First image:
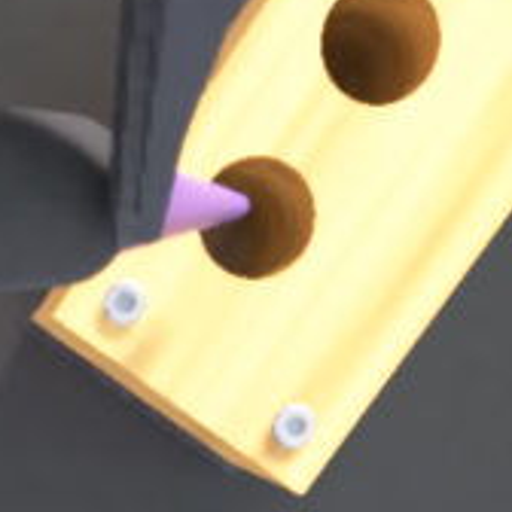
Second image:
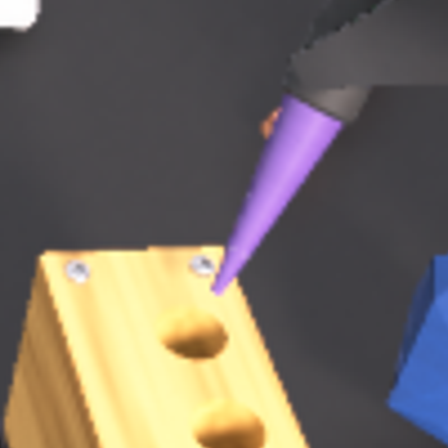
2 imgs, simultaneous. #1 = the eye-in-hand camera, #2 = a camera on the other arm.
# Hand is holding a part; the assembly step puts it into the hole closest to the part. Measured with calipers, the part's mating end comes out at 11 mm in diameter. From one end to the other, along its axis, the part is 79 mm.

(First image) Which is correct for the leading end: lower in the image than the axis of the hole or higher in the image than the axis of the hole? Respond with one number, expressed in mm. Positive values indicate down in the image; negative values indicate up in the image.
-1
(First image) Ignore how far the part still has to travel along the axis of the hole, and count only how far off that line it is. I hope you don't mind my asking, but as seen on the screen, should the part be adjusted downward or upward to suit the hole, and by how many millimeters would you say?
Downward, 1 mm
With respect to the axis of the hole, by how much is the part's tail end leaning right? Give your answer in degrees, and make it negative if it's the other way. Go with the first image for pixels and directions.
-34
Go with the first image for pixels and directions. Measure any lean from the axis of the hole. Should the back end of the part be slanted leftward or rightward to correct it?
It should be slanted rightward.
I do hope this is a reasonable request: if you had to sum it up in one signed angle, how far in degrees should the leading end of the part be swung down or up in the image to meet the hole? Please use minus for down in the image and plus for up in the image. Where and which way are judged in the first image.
-3°
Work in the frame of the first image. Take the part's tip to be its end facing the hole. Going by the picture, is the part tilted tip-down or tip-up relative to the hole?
tip-up
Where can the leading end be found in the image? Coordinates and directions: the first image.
(238, 206)
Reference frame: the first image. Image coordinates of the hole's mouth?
(256, 218)
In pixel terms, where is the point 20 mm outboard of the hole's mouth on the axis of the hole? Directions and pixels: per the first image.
(298, 202)
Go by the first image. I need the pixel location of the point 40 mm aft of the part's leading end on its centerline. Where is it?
(41, 201)
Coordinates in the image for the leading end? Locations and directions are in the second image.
(215, 293)
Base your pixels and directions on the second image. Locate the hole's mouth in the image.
(190, 332)
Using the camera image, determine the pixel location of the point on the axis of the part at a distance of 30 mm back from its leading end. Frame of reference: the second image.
(299, 137)
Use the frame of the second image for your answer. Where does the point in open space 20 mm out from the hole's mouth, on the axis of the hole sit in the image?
(215, 247)
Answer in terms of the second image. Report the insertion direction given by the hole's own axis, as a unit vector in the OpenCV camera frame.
[-0.16, 0.77, 0.62]
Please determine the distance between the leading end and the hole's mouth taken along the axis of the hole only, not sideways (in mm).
8 mm
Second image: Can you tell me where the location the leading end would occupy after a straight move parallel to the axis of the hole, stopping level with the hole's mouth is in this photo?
(205, 325)
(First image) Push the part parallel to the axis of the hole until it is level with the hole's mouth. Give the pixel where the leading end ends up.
(225, 212)
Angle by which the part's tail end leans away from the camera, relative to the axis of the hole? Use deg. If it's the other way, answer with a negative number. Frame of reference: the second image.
+32
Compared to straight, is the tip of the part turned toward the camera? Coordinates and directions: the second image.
Yes
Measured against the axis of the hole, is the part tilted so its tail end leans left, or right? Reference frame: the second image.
right
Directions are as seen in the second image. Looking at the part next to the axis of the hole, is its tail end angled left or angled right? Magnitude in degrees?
right, 12 degrees
